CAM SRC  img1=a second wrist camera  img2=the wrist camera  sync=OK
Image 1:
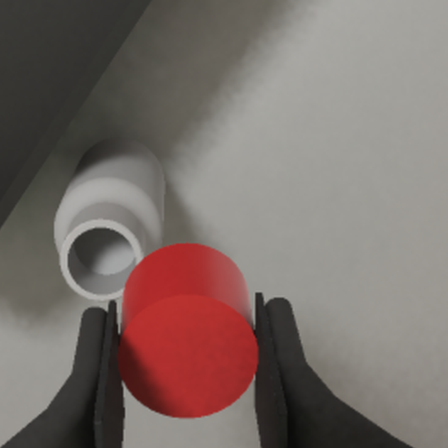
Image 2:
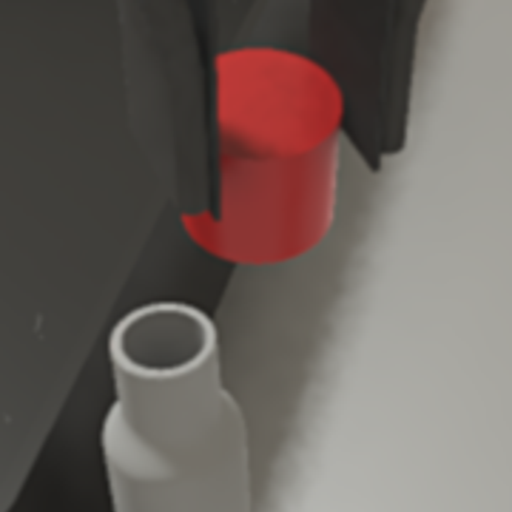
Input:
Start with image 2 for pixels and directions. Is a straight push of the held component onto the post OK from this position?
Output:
No. Swing the held component's tail end 2° left and 7° away from the camera, pivoting on its leading end. Shift the held component 12.6 mm left and 2.8 mm toward the camera. Then push it straight on.
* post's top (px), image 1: [101, 261]
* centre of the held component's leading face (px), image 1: [185, 302]
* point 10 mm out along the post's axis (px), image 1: [97, 281]
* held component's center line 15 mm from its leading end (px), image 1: [187, 353]
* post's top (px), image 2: [163, 339]
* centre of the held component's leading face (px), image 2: [257, 209]
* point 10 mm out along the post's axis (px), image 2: [156, 279]
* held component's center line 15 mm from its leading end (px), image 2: [259, 112]
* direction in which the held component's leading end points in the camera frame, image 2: [-0.01, 0.62, 0.78]
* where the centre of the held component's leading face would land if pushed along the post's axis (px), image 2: [262, 315]
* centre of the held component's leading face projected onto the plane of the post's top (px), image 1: [184, 266]
